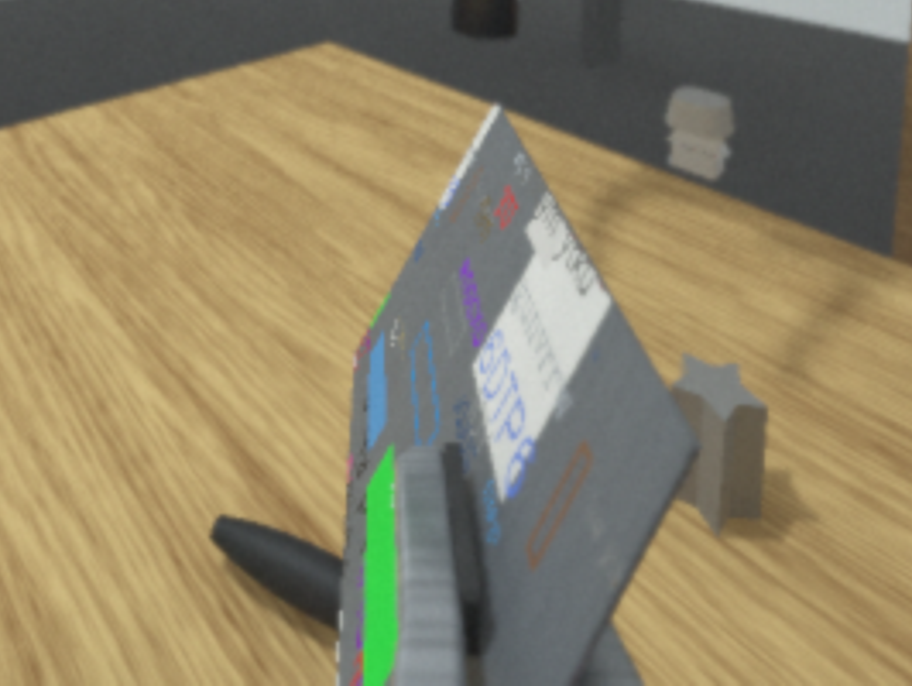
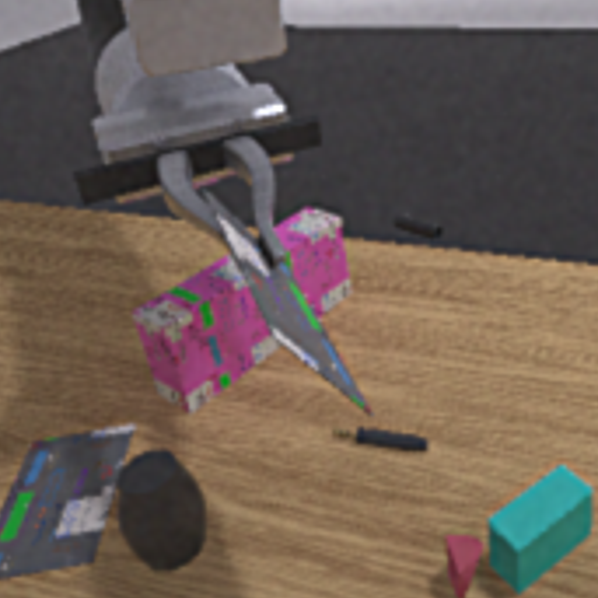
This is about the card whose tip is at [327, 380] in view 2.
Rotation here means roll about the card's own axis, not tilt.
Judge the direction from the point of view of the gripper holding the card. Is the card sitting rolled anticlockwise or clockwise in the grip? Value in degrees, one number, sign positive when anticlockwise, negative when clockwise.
-29

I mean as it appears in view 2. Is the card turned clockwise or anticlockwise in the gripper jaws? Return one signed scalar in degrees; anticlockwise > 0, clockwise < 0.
29

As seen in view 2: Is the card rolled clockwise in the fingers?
No

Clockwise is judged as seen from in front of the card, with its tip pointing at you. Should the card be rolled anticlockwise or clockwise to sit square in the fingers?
Clockwise
